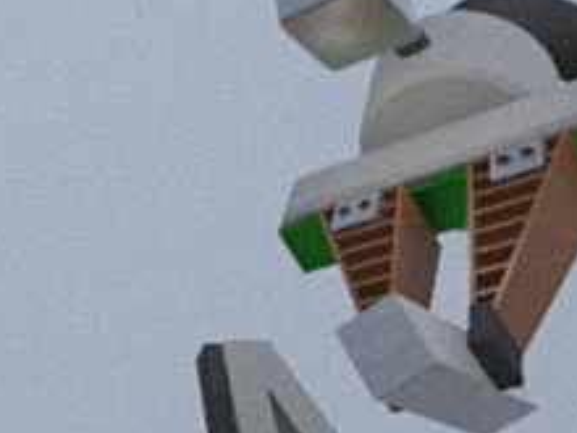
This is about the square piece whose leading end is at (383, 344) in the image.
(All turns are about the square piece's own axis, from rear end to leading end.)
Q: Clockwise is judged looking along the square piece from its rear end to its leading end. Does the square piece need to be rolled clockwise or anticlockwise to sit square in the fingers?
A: Anticlockwise
